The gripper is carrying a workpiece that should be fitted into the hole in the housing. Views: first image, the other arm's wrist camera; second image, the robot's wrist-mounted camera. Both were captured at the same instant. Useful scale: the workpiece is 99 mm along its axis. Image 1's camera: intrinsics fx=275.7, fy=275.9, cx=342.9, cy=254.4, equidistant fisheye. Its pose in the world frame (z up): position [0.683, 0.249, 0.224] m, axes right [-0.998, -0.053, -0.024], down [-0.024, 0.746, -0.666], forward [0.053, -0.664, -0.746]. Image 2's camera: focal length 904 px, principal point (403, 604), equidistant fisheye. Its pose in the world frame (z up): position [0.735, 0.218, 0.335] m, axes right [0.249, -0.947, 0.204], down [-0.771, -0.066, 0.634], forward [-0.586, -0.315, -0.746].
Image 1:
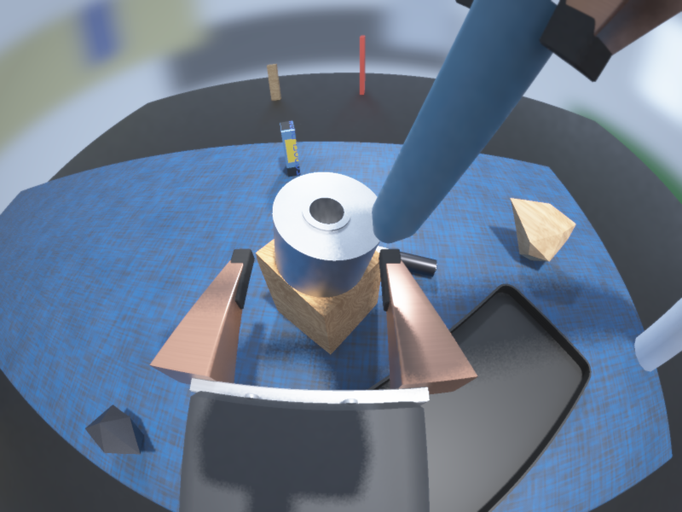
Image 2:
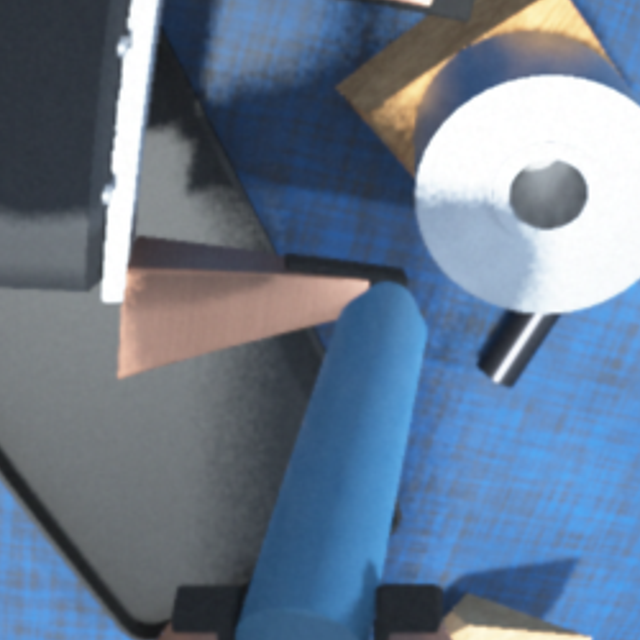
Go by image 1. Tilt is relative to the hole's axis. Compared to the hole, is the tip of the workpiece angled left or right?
Left.
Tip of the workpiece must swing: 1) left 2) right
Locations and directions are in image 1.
2
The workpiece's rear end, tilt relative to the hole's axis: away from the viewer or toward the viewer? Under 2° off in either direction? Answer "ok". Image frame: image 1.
Toward
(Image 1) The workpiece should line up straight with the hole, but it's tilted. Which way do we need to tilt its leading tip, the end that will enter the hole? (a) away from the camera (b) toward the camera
b
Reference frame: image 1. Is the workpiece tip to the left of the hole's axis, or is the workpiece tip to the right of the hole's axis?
Right
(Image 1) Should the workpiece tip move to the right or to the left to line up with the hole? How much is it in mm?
Left, 30.6 mm
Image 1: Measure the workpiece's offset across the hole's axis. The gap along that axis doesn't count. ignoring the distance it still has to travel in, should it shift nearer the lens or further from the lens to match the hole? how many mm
further from the lens, 28.7 mm
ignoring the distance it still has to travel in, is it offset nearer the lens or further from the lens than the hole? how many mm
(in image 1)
nearer the lens, 28.7 mm
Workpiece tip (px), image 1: (386, 231)
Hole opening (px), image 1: (326, 210)
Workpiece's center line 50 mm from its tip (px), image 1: (441, 145)
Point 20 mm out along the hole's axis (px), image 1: (331, 185)
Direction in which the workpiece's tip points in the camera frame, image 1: [-0.19, 0.42, 0.89]
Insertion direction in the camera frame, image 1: [-0.17, 0.52, 0.83]
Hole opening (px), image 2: (548, 194)
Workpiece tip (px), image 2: (388, 304)
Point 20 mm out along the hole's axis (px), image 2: (560, 228)
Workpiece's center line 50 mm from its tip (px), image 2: (352, 439)
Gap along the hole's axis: 31.6 mm
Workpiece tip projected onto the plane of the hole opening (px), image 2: (390, 242)
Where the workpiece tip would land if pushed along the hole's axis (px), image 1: (367, 267)
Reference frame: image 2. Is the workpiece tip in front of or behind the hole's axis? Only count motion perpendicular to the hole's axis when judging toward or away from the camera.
Behind
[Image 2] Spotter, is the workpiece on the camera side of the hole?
No
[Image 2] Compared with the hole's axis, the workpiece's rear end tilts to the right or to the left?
Left
